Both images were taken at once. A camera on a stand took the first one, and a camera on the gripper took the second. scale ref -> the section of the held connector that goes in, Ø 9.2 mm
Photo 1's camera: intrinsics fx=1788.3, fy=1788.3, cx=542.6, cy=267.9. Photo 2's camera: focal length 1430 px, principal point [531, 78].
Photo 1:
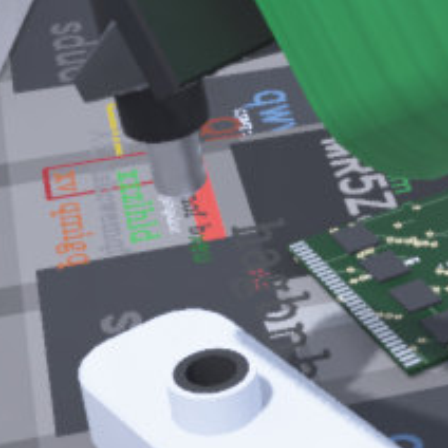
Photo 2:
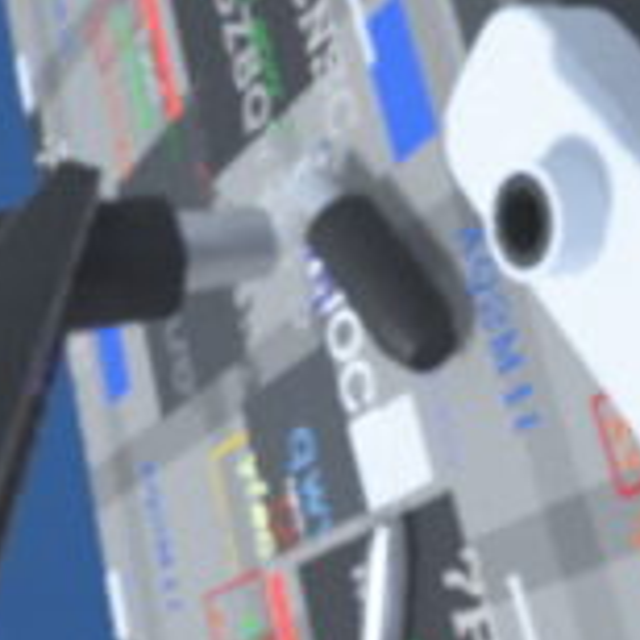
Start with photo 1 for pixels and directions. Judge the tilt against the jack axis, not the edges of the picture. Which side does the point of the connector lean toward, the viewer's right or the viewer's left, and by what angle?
The viewer's right, 3.8°
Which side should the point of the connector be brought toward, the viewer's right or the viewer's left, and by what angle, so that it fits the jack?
The viewer's left, 3.8°
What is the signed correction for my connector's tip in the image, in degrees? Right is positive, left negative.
-3.8°
